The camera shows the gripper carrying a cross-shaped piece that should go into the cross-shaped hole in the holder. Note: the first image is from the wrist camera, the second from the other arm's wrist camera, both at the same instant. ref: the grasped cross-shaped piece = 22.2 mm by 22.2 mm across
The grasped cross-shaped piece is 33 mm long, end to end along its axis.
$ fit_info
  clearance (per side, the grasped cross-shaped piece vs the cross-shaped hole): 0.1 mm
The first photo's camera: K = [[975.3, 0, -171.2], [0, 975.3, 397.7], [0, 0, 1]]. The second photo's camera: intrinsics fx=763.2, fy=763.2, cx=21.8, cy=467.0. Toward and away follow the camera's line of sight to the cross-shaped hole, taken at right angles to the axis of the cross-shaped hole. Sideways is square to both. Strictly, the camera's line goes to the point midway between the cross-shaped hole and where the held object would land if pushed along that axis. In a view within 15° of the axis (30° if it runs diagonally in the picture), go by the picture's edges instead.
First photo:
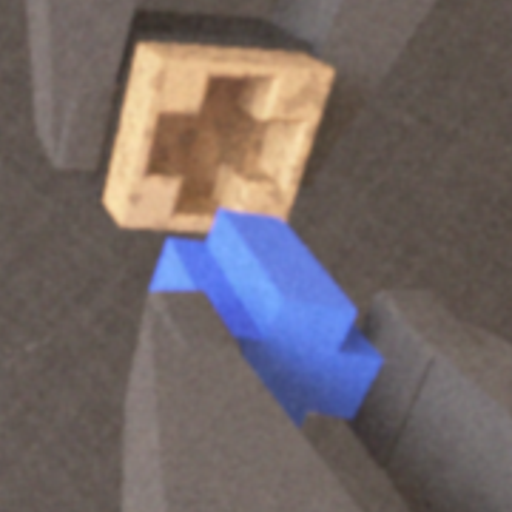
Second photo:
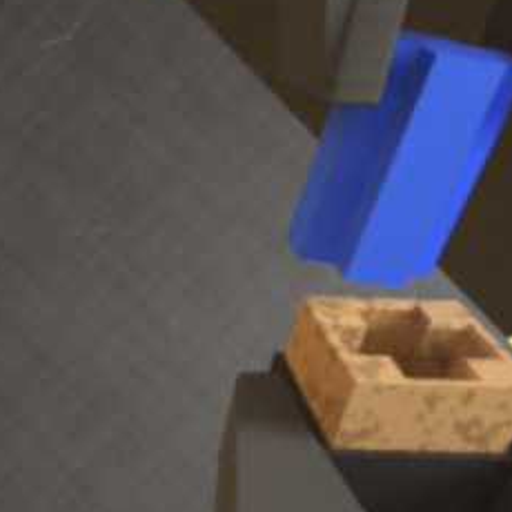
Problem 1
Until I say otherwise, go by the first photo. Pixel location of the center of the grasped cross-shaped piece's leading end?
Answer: x=225, y=275

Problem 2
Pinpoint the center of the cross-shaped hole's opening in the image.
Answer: x=223, y=151

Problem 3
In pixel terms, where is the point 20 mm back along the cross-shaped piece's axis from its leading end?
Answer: x=260, y=333

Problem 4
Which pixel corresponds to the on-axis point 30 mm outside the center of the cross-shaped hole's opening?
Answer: x=302, y=220

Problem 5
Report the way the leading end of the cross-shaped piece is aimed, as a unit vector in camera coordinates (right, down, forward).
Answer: [0.08, -0.53, 0.84]

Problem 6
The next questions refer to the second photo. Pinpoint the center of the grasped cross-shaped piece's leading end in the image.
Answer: x=354, y=256

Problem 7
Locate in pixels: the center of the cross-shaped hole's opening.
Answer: x=411, y=338

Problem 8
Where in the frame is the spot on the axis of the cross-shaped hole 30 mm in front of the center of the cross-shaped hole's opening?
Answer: x=493, y=138

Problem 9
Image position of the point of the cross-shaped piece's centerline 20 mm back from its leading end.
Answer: x=404, y=135

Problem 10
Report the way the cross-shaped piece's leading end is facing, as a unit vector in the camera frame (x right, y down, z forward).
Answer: [-0.12, 0.78, 0.62]

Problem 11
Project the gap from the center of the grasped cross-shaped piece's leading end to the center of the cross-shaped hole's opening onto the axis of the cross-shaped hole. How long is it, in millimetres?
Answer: 5 mm

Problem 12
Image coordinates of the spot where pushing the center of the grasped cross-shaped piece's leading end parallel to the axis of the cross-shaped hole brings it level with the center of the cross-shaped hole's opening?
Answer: x=346, y=282

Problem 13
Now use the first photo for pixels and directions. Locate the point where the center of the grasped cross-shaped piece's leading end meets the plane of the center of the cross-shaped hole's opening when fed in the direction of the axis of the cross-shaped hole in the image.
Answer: x=215, y=264

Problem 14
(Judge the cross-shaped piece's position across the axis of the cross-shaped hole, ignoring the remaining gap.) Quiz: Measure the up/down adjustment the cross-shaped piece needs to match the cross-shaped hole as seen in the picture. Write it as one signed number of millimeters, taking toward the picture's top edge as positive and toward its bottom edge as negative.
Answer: +19 mm

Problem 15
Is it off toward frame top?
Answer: No

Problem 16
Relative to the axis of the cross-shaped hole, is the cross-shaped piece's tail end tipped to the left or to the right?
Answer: left

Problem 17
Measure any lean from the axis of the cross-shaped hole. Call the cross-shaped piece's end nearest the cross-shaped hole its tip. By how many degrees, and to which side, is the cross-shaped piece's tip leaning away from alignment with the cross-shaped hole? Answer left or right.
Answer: 5 degrees, right

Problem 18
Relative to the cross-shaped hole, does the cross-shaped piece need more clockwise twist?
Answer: No.

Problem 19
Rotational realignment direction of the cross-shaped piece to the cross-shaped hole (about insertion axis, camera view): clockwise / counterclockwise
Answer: counterclockwise

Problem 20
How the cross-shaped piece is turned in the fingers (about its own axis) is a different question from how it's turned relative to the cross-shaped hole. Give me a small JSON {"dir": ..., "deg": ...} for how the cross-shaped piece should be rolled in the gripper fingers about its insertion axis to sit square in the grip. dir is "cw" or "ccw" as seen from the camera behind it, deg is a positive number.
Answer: {"dir": "ccw", "deg": 7}

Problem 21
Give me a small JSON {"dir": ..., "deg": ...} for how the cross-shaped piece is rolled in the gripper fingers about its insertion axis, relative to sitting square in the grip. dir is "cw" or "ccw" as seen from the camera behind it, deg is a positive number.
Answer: {"dir": "cw", "deg": 7}

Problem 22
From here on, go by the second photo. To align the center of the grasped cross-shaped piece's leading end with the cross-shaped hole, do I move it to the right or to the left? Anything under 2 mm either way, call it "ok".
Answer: right

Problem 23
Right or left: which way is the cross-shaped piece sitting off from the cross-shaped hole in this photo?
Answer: left
